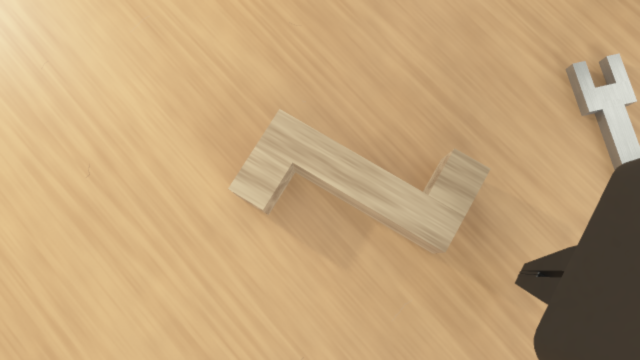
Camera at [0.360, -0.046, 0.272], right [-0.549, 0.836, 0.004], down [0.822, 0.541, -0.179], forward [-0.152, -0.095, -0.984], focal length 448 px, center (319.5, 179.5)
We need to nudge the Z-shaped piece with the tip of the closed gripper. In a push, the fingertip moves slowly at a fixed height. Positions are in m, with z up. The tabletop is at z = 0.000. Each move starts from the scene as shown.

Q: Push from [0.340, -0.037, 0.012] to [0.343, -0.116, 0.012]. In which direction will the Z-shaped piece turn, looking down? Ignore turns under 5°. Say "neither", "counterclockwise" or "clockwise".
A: clockwise

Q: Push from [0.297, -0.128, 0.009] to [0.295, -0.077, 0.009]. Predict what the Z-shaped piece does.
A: It slides along with almost no turn.
